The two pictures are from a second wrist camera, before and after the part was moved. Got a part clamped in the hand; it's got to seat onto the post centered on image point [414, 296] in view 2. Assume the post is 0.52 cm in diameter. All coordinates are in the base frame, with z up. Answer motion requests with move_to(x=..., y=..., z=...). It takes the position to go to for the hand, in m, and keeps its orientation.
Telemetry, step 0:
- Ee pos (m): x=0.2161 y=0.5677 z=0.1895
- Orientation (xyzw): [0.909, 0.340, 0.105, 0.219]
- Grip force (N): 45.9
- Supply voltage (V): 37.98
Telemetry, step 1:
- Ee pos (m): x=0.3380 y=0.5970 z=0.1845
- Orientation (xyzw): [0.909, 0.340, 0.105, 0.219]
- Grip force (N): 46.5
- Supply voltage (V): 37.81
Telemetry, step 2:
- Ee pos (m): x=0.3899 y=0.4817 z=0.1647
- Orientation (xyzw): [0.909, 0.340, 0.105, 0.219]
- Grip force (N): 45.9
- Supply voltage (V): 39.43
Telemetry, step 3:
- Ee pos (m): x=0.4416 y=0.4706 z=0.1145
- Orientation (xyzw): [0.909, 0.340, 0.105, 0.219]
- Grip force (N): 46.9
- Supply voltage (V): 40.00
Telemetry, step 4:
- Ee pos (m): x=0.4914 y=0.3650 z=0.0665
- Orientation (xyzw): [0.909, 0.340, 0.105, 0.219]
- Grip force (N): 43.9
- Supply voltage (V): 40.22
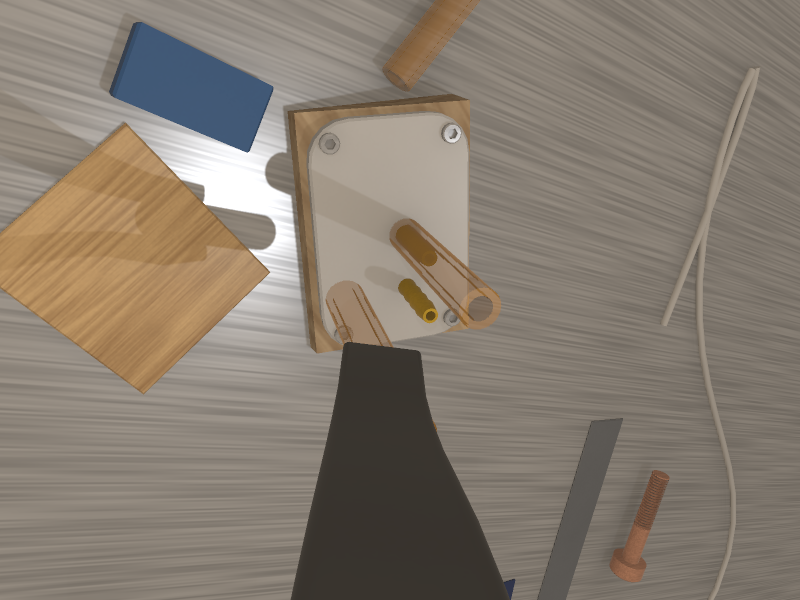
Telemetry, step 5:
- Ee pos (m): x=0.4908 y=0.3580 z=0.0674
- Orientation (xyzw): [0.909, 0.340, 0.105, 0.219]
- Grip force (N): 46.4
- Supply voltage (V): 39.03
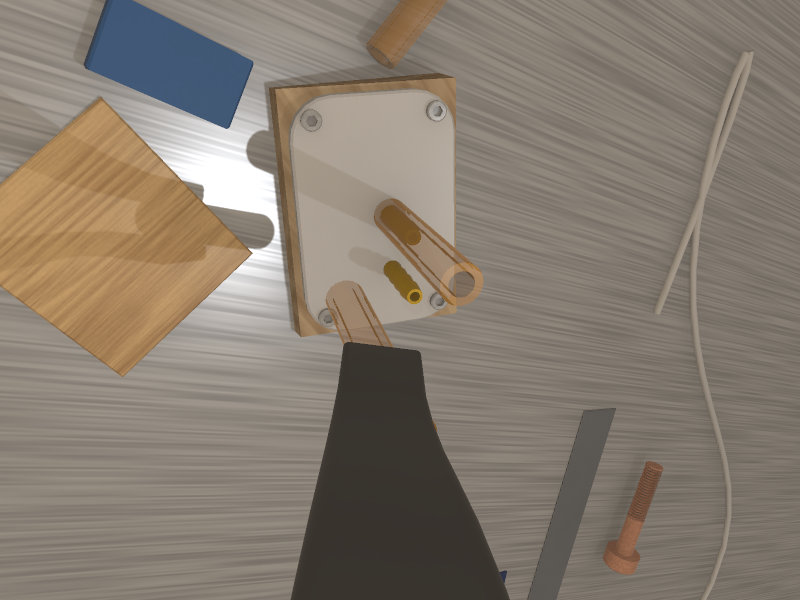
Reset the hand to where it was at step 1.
move_to(x=0.3380, y=0.5970, z=0.1845)

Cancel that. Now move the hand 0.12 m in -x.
move_to(x=0.3708, y=0.3580, z=0.0674)
